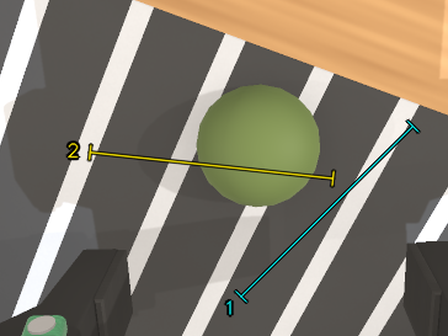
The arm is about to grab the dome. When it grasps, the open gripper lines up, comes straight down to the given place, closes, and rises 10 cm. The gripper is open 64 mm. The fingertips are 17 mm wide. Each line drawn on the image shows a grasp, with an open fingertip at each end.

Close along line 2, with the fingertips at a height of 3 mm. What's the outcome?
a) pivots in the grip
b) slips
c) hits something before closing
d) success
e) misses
d
